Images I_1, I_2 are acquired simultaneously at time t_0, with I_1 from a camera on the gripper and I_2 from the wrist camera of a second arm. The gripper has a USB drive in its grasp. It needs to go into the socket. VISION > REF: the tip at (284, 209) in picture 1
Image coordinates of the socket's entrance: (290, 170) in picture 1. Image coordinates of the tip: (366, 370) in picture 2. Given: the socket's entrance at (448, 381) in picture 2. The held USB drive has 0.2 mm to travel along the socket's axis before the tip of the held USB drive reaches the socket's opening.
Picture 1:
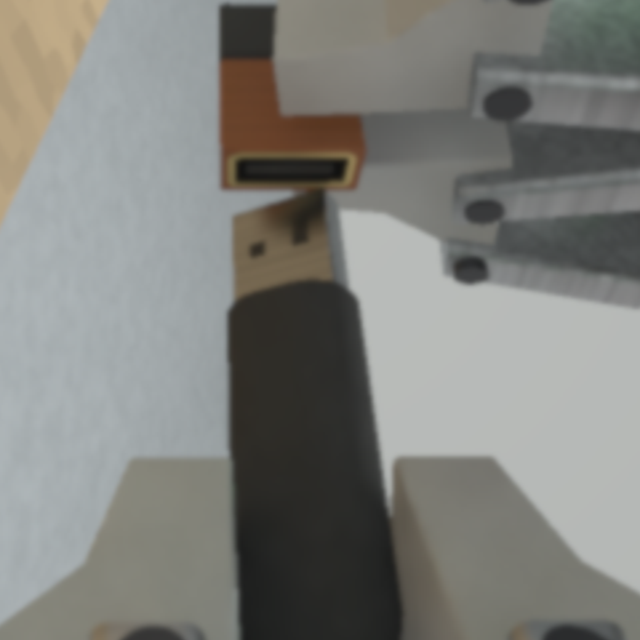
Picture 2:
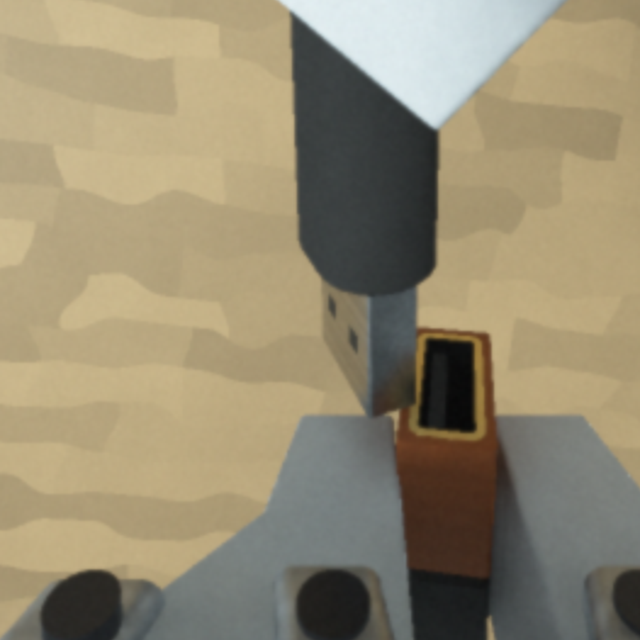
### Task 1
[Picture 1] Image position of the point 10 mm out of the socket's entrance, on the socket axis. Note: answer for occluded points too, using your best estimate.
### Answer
(297, 251)

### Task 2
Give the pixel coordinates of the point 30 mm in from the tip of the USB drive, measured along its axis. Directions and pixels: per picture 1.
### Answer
(305, 490)

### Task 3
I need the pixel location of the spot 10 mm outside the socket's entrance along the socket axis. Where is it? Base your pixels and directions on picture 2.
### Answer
(450, 283)

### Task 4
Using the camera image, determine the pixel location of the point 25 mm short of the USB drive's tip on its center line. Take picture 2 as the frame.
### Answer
(364, 113)

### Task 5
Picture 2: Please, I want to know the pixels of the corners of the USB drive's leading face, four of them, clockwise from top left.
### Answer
(322, 339), (363, 328), (417, 406), (368, 421)

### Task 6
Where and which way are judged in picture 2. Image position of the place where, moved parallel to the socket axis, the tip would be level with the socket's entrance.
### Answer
(366, 372)

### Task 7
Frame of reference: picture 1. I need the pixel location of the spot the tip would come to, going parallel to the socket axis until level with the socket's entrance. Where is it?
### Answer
(284, 207)

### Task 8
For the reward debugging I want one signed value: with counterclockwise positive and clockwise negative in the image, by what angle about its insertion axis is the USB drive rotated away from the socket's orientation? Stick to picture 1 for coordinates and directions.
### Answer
30.7°

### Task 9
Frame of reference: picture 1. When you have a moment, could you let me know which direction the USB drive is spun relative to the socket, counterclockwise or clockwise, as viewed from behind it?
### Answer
Counterclockwise

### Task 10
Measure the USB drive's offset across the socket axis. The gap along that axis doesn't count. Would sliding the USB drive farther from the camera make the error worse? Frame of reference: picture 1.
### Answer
Yes

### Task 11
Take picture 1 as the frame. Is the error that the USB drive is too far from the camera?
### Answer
Yes

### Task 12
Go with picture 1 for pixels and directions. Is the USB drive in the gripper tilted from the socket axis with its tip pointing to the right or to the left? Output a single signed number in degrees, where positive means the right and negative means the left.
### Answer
-0.1

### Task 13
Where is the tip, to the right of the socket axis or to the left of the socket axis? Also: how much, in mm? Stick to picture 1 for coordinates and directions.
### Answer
Left, 1.1 mm

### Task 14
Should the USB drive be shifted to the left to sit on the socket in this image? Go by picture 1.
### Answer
No

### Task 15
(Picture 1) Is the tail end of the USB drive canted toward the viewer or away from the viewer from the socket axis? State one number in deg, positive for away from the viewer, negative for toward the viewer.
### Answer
-0.2

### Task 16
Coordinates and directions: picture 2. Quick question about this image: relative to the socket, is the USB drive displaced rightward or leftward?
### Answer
It's displaced leftward.

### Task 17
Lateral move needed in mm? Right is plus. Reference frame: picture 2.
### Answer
7.5 mm
